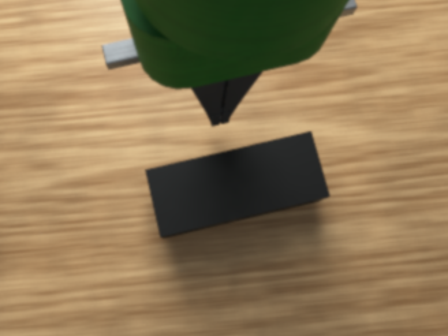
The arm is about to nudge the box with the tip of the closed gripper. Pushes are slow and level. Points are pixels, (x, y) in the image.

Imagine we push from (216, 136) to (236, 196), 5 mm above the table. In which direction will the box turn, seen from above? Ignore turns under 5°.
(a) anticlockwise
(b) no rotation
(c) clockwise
b
